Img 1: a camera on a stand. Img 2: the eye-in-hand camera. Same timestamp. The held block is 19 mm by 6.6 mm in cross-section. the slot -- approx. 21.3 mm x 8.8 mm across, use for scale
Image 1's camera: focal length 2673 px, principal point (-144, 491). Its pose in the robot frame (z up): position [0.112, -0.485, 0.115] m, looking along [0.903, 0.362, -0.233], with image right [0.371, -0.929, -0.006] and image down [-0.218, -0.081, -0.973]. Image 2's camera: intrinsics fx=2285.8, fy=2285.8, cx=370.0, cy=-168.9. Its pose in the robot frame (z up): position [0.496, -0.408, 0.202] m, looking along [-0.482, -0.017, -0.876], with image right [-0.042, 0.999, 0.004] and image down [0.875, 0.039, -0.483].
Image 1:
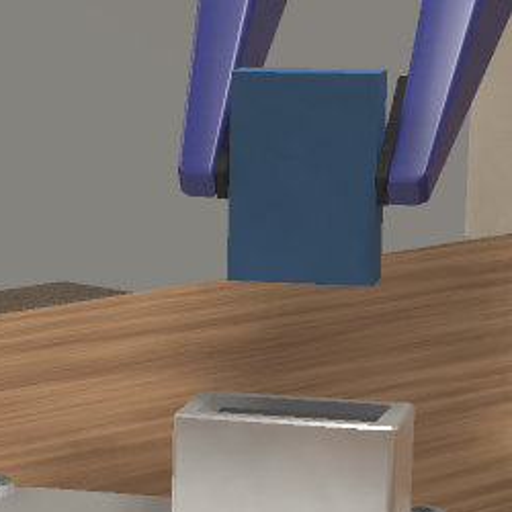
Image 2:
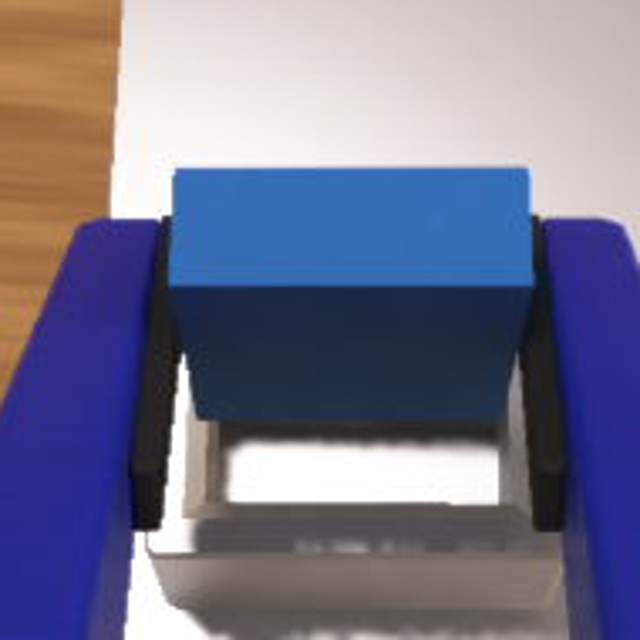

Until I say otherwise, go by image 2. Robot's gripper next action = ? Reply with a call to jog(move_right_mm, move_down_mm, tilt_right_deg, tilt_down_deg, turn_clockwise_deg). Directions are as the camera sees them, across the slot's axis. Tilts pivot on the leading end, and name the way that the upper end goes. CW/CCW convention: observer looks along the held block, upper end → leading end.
jog(0.5, -0.3, 0, 0, 0)
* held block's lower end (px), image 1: (303, 279)
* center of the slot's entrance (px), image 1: (295, 408)
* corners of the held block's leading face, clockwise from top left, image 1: (226, 280), (237, 273), (380, 278), (372, 286)
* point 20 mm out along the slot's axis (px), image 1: (300, 258)
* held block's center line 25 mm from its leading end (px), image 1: (308, 87)
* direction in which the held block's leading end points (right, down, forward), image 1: [0.01, 0.97, 0.23]
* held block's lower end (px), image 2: (349, 369)
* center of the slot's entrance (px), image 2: (358, 433)
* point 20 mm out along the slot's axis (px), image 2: (357, 352)
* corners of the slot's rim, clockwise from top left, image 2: (207, 370), (508, 371), (512, 498), (203, 497)
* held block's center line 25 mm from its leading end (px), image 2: (350, 239)
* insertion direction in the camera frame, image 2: [0.00, 0.48, 0.88]
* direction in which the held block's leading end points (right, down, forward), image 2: [-0.01, 0.48, 0.87]
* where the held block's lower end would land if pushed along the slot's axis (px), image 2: (350, 437)
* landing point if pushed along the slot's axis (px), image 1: (299, 408)
